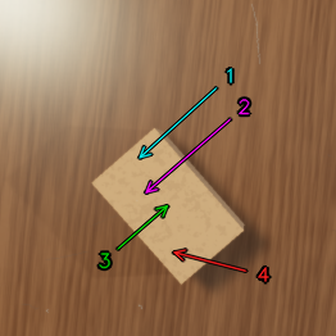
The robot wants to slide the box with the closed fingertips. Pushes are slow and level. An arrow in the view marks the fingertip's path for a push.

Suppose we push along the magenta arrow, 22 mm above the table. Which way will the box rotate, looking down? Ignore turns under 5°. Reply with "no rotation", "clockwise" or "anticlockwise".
anticlockwise
